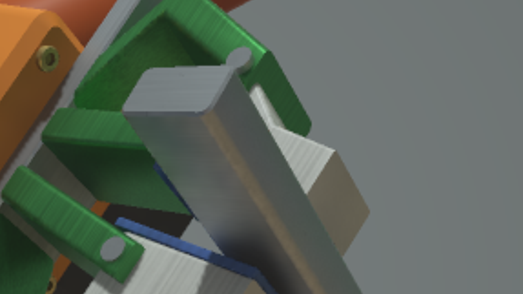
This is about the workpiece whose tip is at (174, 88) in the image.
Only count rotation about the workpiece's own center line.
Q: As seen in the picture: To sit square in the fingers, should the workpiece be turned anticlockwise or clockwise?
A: clockwise
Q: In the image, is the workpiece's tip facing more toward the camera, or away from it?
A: toward
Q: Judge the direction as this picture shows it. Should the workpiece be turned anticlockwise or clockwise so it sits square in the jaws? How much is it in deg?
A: 9° clockwise
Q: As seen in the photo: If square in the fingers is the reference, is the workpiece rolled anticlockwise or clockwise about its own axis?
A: anticlockwise
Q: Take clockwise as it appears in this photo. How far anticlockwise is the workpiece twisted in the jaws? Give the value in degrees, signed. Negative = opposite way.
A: 9
